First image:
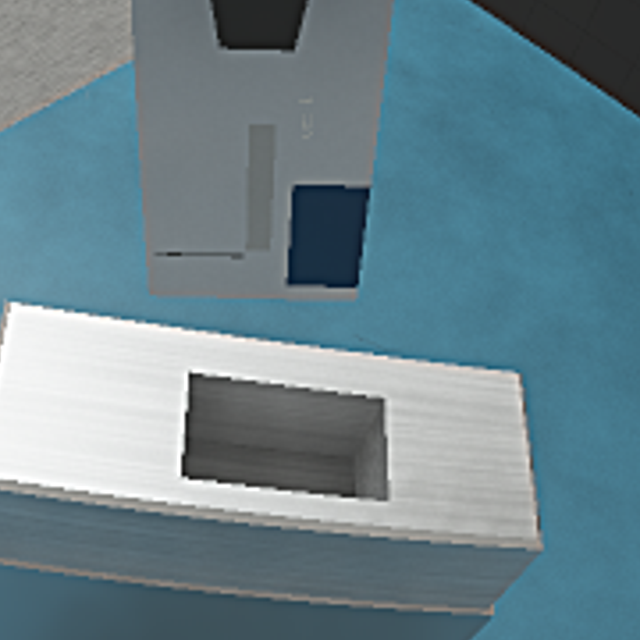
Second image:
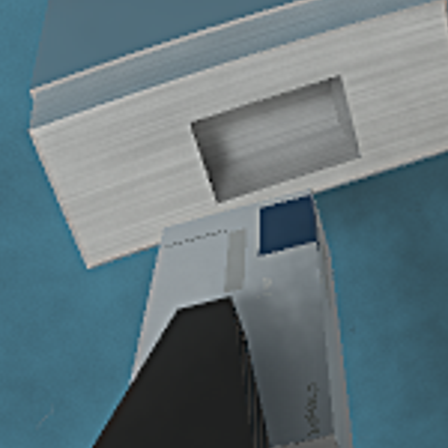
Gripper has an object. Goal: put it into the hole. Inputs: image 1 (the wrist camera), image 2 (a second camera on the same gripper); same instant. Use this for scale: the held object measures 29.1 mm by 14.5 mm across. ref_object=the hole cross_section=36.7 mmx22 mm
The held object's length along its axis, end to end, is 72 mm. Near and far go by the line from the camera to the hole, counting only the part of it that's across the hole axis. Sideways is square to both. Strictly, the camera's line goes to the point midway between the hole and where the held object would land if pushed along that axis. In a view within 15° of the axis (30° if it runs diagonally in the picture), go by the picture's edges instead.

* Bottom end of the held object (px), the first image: [253, 261]
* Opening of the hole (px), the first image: [287, 436]
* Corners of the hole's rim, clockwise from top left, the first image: [189, 371], [385, 397], [389, 501], [180, 478]
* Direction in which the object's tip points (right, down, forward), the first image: [-0.06, 0.72, 0.69]
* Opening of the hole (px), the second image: [277, 140]
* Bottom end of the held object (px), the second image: [247, 240]
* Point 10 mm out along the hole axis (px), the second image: [285, 155]
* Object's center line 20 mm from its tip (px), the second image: [245, 293]
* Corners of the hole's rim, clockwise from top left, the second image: [189, 122], [340, 74], [361, 157], [216, 203]
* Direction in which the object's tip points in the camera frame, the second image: [0.00, -0.54, 0.84]
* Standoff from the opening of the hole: 44 mm
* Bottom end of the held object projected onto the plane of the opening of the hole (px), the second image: [218, 154]
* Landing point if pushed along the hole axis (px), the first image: [207, 420]
